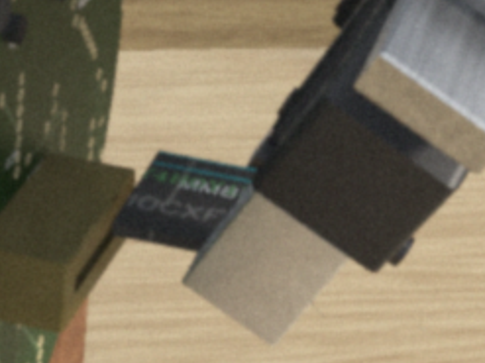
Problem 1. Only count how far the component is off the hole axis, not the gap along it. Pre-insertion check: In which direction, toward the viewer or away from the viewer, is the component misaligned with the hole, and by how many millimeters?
Away from the viewer, 7 mm
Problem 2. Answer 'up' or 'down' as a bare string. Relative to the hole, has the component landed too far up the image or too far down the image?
up
